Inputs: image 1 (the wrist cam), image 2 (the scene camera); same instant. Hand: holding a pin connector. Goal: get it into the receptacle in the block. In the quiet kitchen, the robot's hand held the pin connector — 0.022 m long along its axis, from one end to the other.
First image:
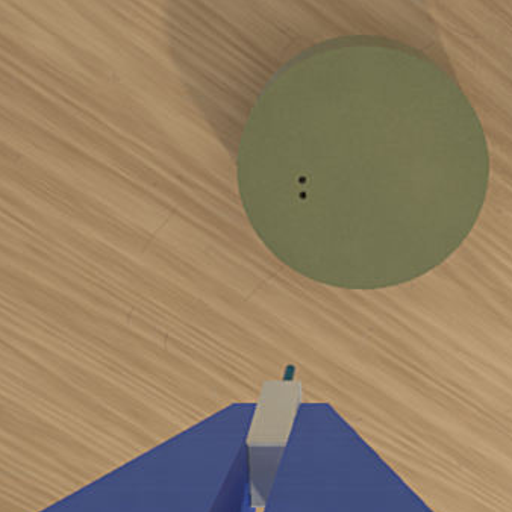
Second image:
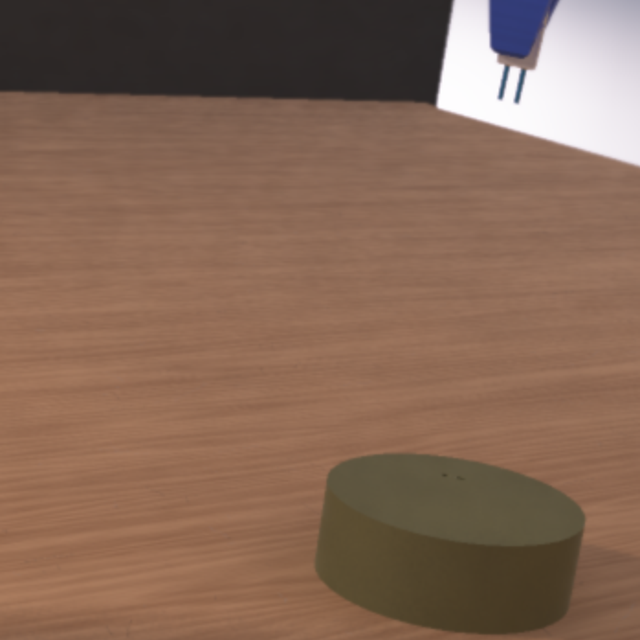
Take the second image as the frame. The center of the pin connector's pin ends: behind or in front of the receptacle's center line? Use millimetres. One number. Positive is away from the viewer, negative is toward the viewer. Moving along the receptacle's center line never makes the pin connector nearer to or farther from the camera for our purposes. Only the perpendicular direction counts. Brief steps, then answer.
The second image: tip at (507, 102), receptacle at (452, 476)
The first image: tip at (290, 381), receptacle at (302, 187)
Let g be the gap along the axis, d the offset away from the second image's camera, and s the offset to the right in the second image
s ≈ -1.7 mm
In the second image it looks 78.7 mm out along the axis: 0.95 g + 0.3 d = 78.7
In the first image it looks 1.8 mm across the axis (right is positive): -0.96 d - 0.28 s = 1.8
Solving: g = 83.3 mm, d = -1.4 mm
Final answer: -1.4
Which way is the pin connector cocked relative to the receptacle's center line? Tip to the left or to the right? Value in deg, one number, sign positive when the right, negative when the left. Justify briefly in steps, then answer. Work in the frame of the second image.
Tip at (507, 102)
10 mm back along its center line: (518, 54)
If it were straight, that would be at (516, 54)
The difference has a component of 2.6 px to the right
At about 4.84 px/mm, that's 2.6 / 4.84 = 0.5 mm
Its rear end leans asin(0.5 / 10) = 3° that way, so its tip points to the left
Final answer: -3
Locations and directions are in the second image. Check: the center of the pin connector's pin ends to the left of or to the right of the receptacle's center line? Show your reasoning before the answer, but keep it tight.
Tip at (507, 102), receptacle at (452, 476)
Gap along the axis ≈ 83.0 mm
Pushed straight in, it lands at (445, 477)
Its miss has a component of 7.6 px to the left
Scale that way ≈ 4.54 px/mm
Offset = 7.6 / 4.54 = 1.7 mm
Final answer: Left
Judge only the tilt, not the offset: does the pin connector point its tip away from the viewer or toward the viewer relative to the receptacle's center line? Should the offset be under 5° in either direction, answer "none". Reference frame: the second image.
none
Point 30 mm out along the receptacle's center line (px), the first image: (296, 233)
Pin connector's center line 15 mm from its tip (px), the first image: (276, 441)
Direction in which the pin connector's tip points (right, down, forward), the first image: [0.00, -0.30, 0.96]
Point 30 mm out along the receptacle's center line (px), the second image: (474, 346)
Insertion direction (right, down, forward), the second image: [-0.13, 0.95, 0.29]
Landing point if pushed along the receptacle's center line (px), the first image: (309, 194)
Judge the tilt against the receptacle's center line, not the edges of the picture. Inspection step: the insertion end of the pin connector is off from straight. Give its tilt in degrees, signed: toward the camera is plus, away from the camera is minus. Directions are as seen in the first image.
-2°
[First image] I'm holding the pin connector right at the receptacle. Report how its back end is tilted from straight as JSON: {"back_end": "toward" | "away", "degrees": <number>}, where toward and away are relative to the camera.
{"back_end": "toward", "degrees": 2}
